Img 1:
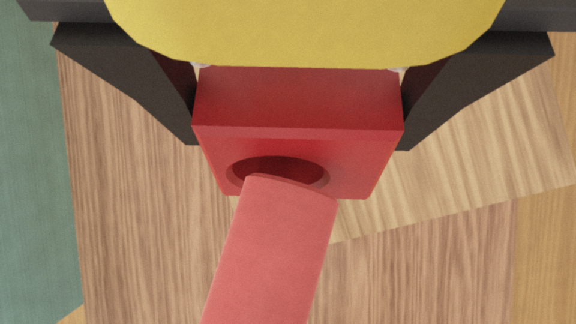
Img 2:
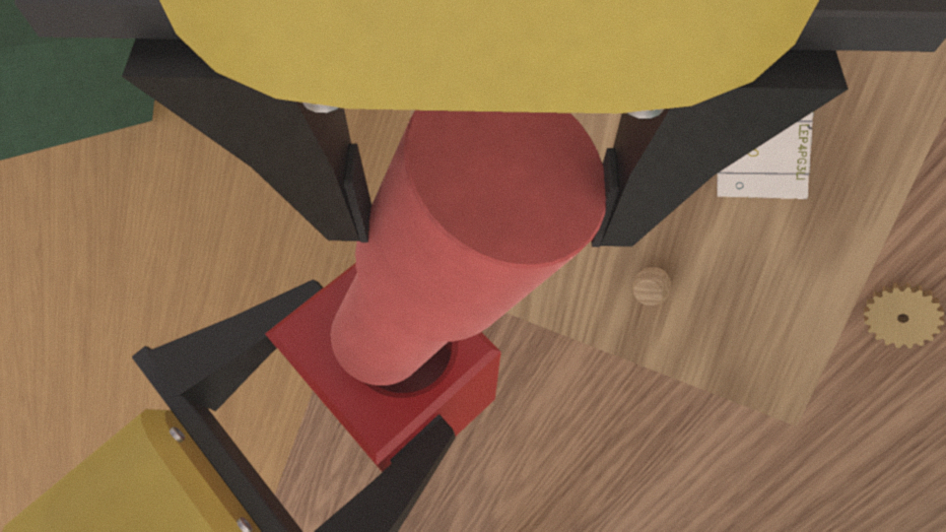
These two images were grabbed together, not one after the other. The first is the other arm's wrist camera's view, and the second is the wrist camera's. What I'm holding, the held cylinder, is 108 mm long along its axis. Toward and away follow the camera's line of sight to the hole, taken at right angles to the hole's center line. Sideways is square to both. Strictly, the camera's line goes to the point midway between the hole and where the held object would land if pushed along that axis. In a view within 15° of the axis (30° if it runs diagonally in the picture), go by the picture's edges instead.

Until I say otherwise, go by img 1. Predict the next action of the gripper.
Swing the held cylinder's rear end 14° right and 13° towards the camera, pivoting on its tip. Move the held cylinder 5.1 mm left and 5.2 mm away from the camera. Then push it straight in.
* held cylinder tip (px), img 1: (293,187)
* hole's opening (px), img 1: (277,177)
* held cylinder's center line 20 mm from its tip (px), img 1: (274,250)
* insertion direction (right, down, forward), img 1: [0.03, -0.91, 0.41]
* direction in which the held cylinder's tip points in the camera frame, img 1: [0.28, -0.94, 0.19]
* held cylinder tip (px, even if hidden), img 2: (379,338)
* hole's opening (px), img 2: (404,344)
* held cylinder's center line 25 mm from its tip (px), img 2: (398,313)
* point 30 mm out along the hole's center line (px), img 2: (394,309)
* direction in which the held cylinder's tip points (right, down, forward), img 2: [-0.33, 0.37, 0.87]
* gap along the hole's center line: 5.0 mm
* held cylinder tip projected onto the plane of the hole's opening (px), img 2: (381,343)
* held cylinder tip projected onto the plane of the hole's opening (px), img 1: (293,172)
